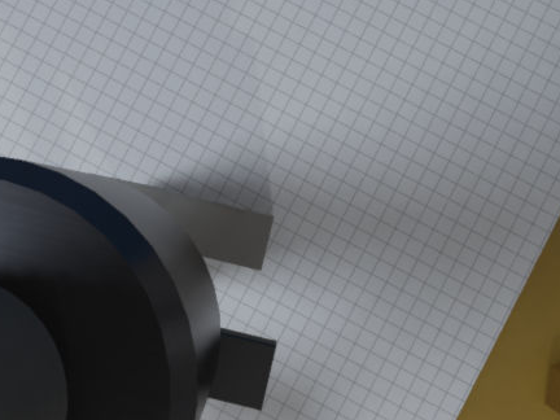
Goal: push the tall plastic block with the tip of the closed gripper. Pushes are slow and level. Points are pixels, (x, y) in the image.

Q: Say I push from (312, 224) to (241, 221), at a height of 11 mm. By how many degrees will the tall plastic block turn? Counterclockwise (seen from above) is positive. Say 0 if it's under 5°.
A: 0
